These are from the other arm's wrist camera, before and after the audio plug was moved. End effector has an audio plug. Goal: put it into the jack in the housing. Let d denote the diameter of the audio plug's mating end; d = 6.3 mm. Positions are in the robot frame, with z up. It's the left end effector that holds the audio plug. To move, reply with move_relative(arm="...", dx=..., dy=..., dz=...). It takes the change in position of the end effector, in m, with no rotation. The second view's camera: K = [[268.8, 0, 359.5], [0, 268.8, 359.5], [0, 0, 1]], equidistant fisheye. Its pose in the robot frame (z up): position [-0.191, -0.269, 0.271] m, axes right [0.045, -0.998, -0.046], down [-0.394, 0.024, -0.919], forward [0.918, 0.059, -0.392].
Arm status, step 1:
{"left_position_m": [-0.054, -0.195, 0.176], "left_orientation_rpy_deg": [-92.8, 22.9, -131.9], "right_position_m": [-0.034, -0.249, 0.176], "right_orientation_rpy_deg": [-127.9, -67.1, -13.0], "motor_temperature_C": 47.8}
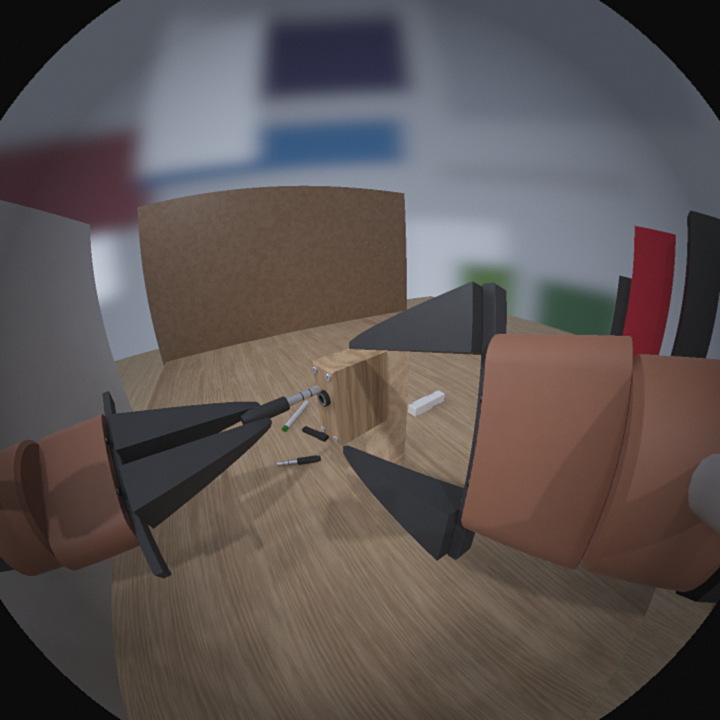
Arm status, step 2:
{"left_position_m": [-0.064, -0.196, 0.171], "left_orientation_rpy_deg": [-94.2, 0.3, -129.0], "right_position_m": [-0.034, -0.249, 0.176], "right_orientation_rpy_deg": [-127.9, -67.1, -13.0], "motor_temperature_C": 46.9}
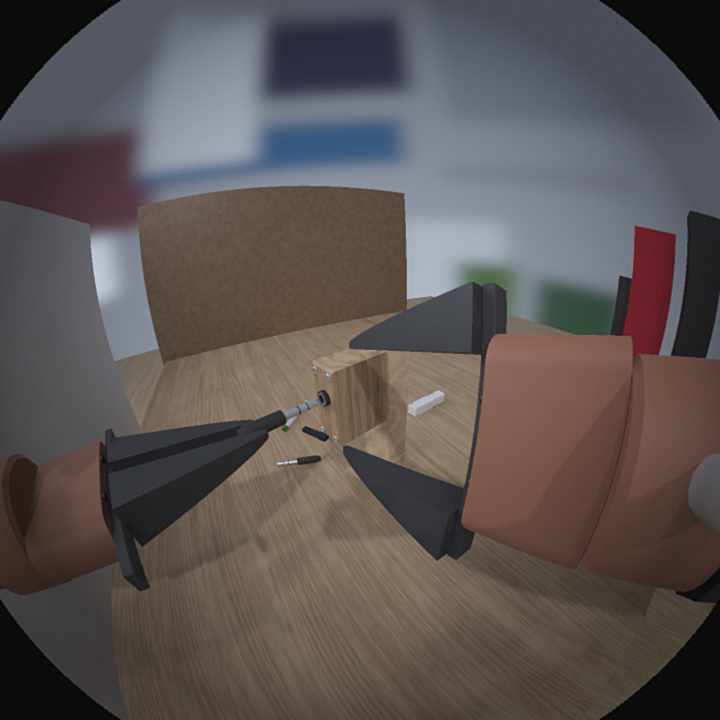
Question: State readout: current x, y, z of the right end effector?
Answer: [-0.034, -0.249, 0.176]
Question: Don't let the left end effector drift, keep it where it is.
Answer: move_relative(arm="left", dx=0.000, dy=0.000, dz=0.000)
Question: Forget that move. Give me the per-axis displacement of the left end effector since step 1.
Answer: [-0.010, -0.001, -0.005]
